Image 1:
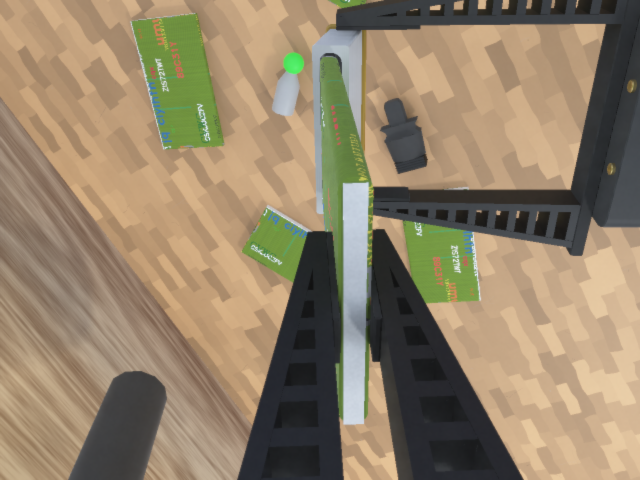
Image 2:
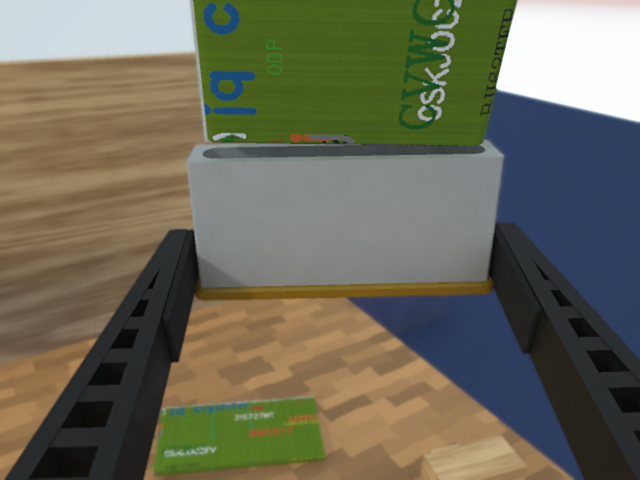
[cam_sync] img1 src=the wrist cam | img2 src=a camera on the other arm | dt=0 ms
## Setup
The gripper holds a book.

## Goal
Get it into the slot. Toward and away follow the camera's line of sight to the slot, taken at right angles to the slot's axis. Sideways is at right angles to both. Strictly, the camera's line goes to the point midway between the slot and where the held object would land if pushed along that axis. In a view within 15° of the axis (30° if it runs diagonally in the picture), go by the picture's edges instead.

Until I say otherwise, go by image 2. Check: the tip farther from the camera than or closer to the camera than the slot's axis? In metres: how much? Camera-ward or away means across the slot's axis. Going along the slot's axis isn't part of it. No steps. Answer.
0.000 m
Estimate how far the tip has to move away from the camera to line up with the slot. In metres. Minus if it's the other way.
0.000
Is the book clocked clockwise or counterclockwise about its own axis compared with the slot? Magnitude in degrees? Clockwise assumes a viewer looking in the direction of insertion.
0.0 degrees
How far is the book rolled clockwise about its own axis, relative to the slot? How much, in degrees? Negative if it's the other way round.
0.0
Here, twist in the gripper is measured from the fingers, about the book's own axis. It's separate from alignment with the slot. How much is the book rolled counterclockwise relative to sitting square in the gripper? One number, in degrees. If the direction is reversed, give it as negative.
0.0
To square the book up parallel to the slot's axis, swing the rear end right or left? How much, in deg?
left, 2.9 degrees
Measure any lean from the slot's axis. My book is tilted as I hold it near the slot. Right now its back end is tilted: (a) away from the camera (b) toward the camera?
b
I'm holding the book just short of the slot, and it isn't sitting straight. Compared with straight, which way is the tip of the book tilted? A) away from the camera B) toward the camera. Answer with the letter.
A
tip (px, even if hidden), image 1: (330,138)
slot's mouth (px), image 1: (331,136)
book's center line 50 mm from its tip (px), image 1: (337,189)
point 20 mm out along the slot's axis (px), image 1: (320,155)
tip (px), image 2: (345,138)
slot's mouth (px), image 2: (344,150)
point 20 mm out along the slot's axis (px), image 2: (344,60)
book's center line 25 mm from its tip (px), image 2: (353,27)
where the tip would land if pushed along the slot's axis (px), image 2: (345,150)
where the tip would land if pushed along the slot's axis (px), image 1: (331,135)
